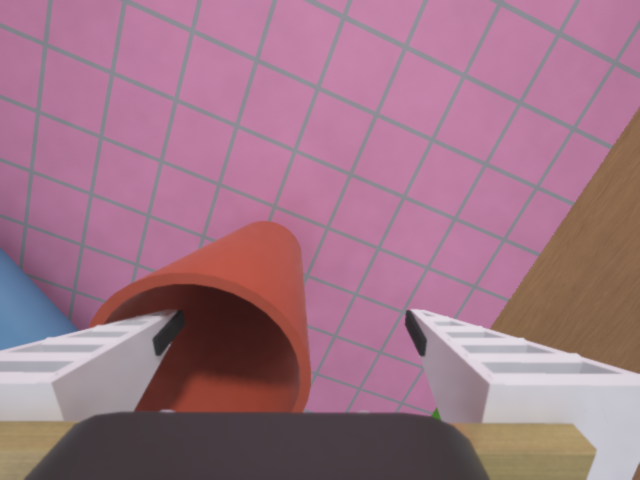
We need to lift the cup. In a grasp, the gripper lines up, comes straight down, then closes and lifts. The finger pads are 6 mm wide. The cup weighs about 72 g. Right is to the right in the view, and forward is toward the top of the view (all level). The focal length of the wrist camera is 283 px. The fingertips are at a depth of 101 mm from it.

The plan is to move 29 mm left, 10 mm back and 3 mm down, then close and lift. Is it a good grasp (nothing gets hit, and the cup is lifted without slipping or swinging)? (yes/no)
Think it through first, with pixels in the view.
Open fingertips: (116, 336) and (323, 336)
Their height above the table: 95 mm
Way in: clear.
The fingers overlap it by 18 mm from their tips.
Width at the pads: 71 mm
Once gripped, the pads press on it about 5° from head-on.
Weight: about 72 g
Center of mass: (245, 292), 7 mm horizontally from the middle of where it's gripped
The pads can hold that.
Answer: yes
